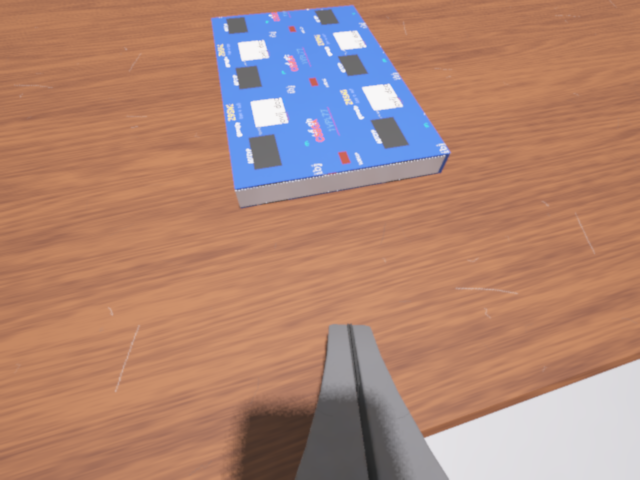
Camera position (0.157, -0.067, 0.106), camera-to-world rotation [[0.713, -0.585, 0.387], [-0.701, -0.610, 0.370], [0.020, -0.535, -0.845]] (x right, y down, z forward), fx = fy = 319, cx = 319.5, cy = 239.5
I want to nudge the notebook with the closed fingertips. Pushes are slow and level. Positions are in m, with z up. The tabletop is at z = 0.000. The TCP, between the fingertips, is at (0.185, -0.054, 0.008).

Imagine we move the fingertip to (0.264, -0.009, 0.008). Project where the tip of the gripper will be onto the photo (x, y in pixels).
(393, 140)

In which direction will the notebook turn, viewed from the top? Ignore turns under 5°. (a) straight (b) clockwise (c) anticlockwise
c
